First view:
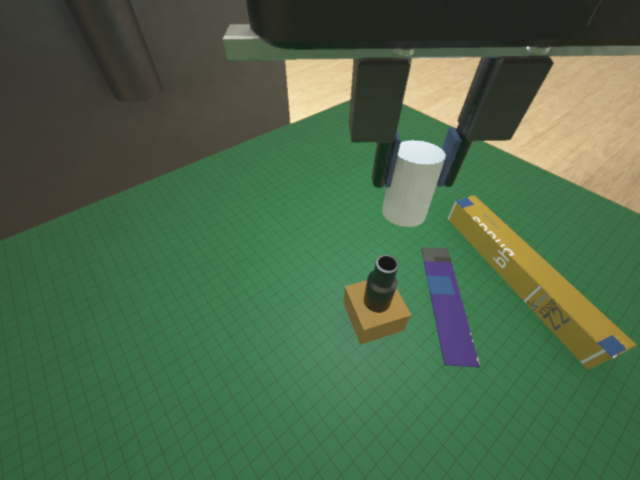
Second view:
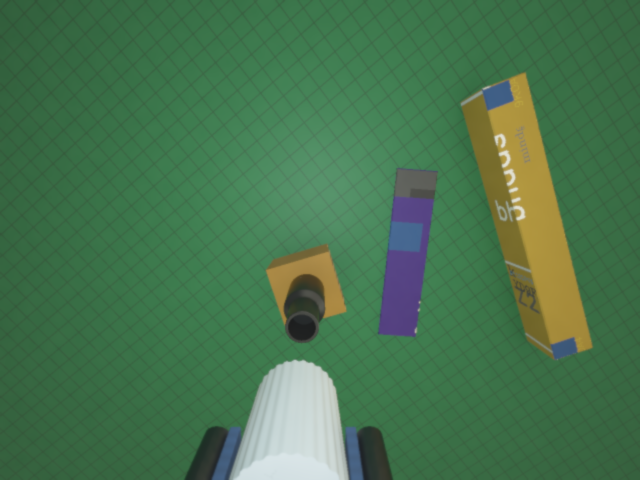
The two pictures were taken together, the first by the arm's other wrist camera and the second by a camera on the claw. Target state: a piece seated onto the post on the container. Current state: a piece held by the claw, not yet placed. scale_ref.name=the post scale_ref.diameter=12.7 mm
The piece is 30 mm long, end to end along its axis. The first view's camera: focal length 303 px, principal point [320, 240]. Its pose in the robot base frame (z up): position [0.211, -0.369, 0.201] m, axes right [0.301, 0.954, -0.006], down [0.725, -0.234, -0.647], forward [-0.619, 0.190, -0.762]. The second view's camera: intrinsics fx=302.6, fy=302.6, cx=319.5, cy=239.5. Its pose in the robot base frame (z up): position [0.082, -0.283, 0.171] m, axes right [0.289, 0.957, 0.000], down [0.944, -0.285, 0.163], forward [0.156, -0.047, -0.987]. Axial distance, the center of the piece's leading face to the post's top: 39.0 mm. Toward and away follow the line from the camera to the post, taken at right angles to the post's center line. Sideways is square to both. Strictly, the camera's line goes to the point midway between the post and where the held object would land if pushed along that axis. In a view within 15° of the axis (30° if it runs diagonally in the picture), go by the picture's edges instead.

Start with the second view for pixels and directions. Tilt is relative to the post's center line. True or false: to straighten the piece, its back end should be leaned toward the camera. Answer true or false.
false

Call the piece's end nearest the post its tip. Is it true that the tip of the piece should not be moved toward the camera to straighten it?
No

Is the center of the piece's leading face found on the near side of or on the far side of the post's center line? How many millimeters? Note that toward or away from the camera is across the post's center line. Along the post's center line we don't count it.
Near side, 0.1 mm
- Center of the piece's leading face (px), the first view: [403, 213]
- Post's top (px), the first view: [387, 263]
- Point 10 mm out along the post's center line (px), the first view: [390, 252]
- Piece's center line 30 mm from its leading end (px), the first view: [419, 151]
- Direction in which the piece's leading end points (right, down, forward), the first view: [-0.02, 0.73, 0.68]
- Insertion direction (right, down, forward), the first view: [0.01, 0.65, 0.76]
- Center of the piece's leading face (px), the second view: [296, 399]
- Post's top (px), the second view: [301, 327]
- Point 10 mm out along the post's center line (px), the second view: [300, 340]
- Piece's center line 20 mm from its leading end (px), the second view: [291, 463]
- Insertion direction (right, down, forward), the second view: [0.00, -0.16, 0.99]
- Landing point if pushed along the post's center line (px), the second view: [304, 327]
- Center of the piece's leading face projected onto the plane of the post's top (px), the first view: [389, 263]

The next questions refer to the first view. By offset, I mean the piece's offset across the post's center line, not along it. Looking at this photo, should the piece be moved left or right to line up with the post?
It should be moved left.
